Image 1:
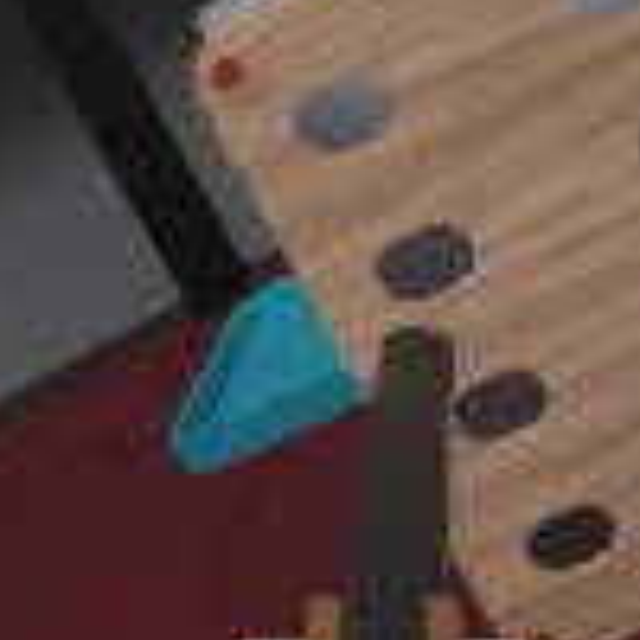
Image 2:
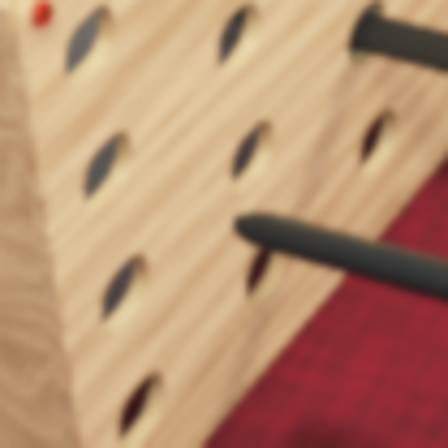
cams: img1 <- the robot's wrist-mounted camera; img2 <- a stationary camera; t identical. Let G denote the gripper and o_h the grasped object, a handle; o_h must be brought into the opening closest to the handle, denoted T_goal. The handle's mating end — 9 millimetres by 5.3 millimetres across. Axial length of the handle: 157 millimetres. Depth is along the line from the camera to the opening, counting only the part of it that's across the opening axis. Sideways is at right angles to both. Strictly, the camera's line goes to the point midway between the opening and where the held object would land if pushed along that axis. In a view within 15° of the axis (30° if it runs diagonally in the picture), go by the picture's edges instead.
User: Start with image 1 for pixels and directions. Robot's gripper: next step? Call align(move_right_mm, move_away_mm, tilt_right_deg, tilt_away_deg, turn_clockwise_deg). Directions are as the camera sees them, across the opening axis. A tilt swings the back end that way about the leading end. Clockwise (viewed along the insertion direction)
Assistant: align(1.3, -1.7, 2, 1, -27)

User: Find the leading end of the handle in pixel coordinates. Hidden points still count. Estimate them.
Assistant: (417, 339)

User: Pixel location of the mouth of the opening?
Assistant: (425, 266)

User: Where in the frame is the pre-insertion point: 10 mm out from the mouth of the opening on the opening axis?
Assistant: (426, 286)

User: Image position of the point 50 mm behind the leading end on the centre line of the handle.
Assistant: (404, 497)

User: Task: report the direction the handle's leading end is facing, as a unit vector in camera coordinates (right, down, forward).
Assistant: [0.05, -0.29, 0.95]

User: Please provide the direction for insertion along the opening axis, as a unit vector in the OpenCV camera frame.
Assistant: [0.01, -0.31, 0.95]

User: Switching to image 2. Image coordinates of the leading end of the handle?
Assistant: (240, 222)

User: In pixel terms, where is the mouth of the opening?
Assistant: (108, 170)

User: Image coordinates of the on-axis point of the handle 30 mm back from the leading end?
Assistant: (402, 268)

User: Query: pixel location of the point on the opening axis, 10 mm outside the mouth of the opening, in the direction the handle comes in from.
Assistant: (158, 185)

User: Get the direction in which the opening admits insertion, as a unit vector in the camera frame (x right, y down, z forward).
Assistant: [-0.84, -0.11, 0.52]

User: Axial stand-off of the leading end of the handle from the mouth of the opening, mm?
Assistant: 27 mm

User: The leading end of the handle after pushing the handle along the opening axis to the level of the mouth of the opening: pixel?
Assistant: (102, 181)

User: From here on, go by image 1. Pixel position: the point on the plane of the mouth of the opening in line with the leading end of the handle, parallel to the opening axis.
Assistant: (416, 278)
